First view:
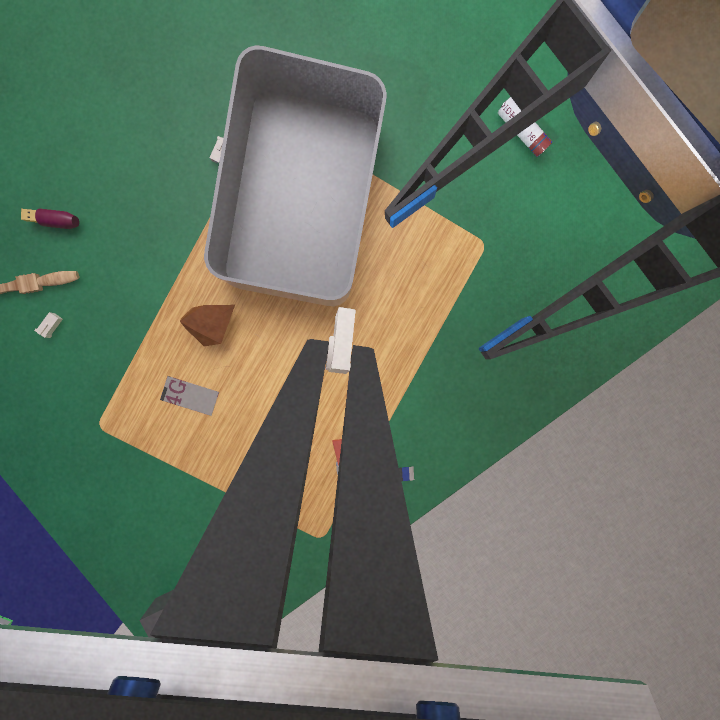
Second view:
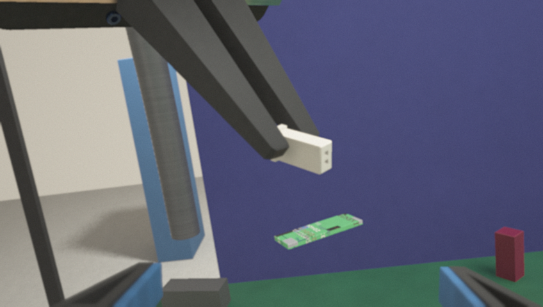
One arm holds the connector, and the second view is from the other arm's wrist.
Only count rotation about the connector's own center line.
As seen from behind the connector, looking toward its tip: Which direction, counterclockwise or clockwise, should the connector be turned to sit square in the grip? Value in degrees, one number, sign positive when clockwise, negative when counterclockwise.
-5.4

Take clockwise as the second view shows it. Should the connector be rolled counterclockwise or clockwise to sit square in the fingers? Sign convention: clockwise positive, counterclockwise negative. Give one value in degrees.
+5.4
